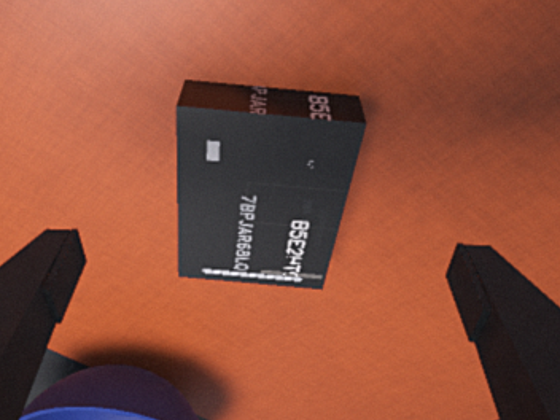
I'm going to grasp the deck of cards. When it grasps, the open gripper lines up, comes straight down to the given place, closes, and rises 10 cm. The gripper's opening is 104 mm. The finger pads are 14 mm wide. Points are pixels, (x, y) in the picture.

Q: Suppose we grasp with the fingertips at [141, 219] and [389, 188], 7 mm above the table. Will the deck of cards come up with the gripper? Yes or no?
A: Yes
